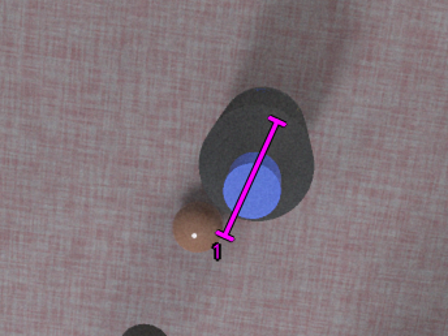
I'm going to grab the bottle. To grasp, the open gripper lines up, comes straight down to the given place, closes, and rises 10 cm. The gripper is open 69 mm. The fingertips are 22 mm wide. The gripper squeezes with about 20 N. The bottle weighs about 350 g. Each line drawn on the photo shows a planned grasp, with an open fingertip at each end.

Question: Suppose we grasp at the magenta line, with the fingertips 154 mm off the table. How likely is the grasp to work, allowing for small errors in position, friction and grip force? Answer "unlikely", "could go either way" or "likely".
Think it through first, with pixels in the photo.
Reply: Open fingertips: [224, 235] and [277, 121]
Way in: clear.
The fingers overlap it by 25 mm from their tips.
Width at the pads: 27 mm
Once gripped, the pads press on it head-on.
Weight: about 350 g
Center of mass: [259, 148], 2 mm horizontally from the middle of where it's gripped
The pads can hold that.
Answer: likely
